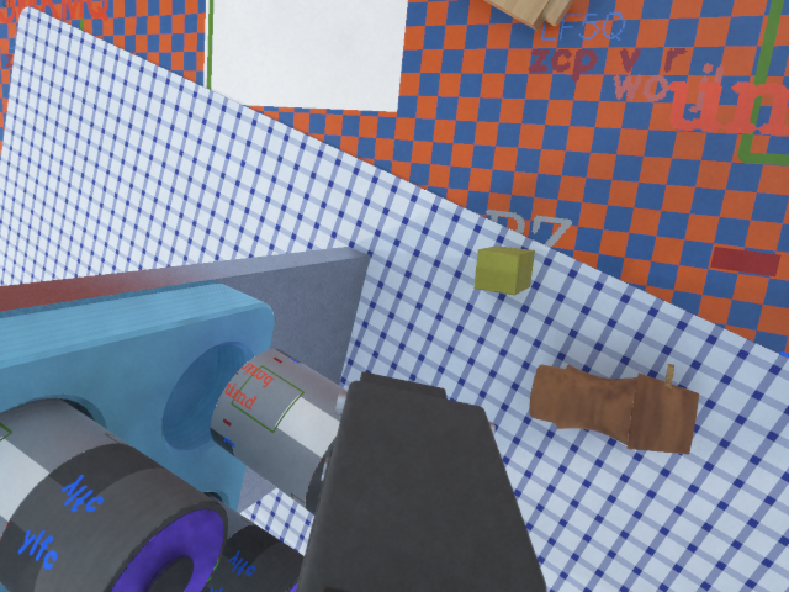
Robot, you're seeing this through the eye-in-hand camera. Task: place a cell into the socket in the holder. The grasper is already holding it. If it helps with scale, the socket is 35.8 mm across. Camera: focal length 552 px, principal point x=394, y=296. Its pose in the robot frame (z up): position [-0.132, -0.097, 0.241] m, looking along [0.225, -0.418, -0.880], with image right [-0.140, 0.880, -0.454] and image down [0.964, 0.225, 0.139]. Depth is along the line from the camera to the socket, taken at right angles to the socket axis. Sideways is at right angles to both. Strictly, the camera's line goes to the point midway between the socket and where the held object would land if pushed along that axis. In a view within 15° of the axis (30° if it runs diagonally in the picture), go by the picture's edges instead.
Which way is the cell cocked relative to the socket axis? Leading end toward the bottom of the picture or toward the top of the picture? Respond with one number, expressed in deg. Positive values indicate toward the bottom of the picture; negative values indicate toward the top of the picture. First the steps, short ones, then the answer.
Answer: Leading end at x=251, y=396
20 mm back along its center line: x=302, y=430
If it were straight, that would be at x=303, y=425
The difference has a component of 5.7 px toward the bottom of the picture
At about 3.59 px/mm, that's 5.7 / 3.59 = 1.6 mm
Its tail end leans asin(1.6 / 20) = 5° that way, so its leading end points toward the top of the picture
Final answer: -5
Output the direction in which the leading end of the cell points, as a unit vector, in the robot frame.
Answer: [-0.22, -0.98, 0.01]
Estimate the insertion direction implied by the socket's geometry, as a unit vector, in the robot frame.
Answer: [-0.12, -0.99, 0.00]
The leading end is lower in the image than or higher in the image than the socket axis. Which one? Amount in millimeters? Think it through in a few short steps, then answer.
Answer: Leading end at x=251, y=396, socket at x=213, y=399
Gap along the axis ≈ 12.8 mm
Pushed straight in, it lands at x=220, y=380
Its miss has a component of 20.4 px toward the top of the picture
Scale that way ≈ 3.35 px/mm
Offset = 20.4 / 3.35 = 6.1 mm
Final answer: 6.1 mm higher
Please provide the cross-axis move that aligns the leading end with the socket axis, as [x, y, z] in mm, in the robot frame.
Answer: [6.2, -0.7, 1.8]
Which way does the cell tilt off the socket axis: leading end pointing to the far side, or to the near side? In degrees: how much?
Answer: 4° to the near side
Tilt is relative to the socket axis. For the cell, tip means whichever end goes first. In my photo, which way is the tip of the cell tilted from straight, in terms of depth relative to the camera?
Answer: Toward the camera
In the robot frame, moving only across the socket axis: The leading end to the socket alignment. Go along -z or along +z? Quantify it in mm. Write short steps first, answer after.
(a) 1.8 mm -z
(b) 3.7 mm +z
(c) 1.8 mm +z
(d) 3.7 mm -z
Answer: Move toward the bottom of the picture ≈ 6.1 mm, along [0.81, -0.10, 0.58]
Move to the far side ≈ 2.2 mm, along [0.58, -0.07, -0.81]
z: 6.1 × 0.58 + 2.2 × -0.81 = 1.8 mm
Final answer: c
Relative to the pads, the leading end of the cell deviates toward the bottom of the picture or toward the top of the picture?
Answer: Up
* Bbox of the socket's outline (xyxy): [166, 346, 252, 452]
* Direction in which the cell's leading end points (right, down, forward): [-0.83, -0.43, 0.35]
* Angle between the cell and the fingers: 64°
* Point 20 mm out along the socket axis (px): x=262, y=426
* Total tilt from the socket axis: 6°
